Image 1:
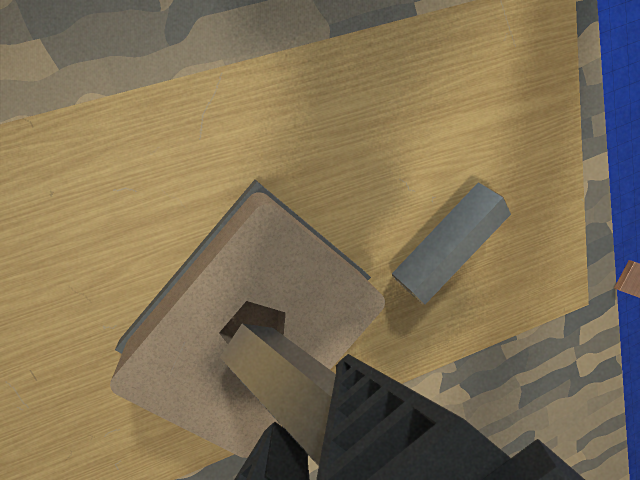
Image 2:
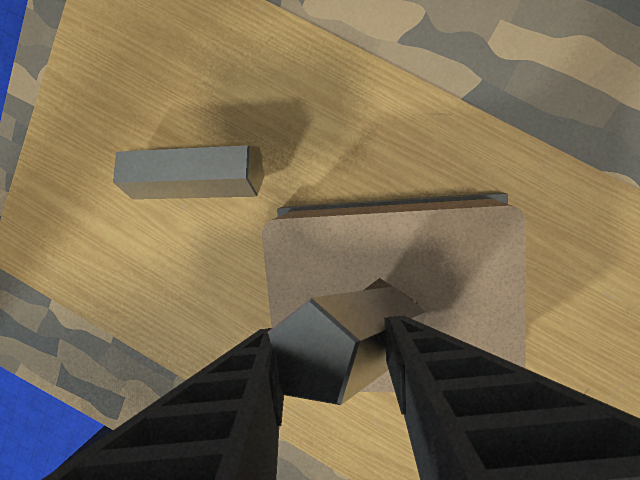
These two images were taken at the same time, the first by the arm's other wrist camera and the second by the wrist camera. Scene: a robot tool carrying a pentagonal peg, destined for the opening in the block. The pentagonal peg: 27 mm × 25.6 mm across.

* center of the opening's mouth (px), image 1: [255, 332]
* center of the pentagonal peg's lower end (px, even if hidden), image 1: [249, 349]
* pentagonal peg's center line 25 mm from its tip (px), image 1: [276, 374]
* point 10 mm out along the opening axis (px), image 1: [257, 343]
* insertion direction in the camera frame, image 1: [-0.25, -0.26, 0.93]
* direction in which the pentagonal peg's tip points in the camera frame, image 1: [-0.59, -0.19, 0.79]
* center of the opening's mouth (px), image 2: [381, 314]
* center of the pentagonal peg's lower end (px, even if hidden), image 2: [394, 320]
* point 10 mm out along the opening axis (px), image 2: [380, 323]
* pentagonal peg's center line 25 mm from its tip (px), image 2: [374, 328]
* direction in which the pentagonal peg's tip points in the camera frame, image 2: [0.46, 0.07, 0.89]
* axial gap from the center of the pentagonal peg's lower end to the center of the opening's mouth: 7.2 mm
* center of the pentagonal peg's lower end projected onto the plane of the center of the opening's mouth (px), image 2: [394, 314]
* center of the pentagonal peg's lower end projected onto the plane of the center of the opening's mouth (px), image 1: [247, 341]

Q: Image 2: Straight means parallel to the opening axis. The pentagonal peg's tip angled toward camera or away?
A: away

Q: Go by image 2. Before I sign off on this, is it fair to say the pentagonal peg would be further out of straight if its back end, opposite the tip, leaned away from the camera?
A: No

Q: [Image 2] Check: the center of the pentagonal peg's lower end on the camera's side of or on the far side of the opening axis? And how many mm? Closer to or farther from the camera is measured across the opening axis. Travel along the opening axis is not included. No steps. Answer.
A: 0.6 mm to the camera's side

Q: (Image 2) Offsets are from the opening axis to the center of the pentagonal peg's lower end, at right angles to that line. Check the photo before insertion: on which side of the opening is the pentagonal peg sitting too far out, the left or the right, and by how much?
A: The right, 5.6 mm

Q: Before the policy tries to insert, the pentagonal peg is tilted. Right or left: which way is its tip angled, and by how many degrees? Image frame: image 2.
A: Right, 17 degrees
